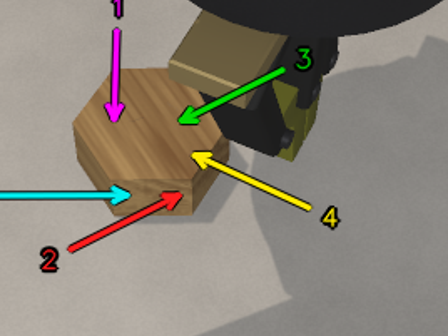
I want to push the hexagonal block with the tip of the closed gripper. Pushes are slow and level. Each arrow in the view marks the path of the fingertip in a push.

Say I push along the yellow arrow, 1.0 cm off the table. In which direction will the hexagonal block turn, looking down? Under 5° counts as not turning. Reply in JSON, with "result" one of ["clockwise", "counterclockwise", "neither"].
{"result": "neither"}
